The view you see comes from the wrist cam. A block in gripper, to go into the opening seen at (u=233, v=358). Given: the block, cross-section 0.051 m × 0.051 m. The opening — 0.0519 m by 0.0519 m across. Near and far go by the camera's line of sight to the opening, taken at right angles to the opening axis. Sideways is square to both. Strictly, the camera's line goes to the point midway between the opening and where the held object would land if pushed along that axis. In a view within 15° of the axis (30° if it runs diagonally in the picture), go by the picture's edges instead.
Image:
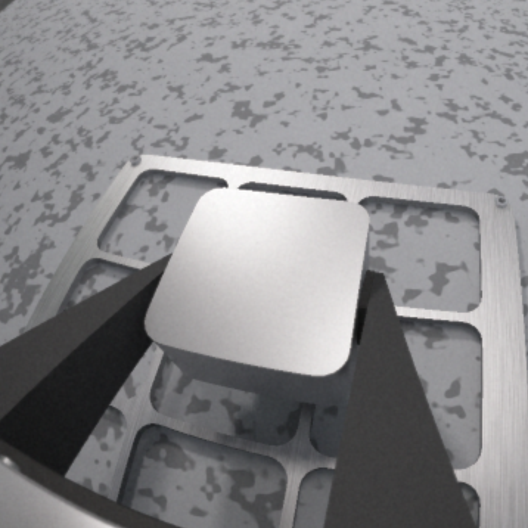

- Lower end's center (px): (276, 312)
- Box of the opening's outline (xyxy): [144, 281, 324, 450]
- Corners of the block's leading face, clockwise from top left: (224, 235), (372, 253), (351, 408), (173, 373)
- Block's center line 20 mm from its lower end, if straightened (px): (262, 275)
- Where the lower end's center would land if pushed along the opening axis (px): (288, 342)

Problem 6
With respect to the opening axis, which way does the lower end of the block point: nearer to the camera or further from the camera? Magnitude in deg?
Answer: 0 degrees

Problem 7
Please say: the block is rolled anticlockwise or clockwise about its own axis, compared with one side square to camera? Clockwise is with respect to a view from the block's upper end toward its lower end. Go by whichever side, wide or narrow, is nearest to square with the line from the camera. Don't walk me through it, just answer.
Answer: Clockwise
